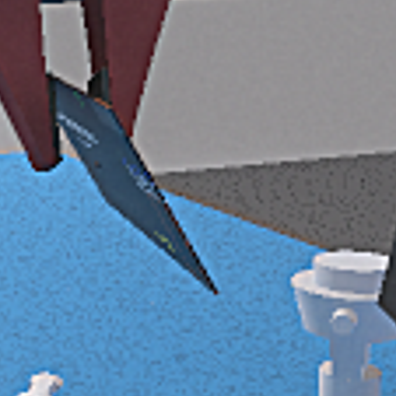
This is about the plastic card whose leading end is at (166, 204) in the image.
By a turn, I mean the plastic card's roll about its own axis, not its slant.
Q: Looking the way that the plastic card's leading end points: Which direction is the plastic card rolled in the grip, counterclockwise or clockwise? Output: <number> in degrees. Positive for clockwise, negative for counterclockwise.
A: 30
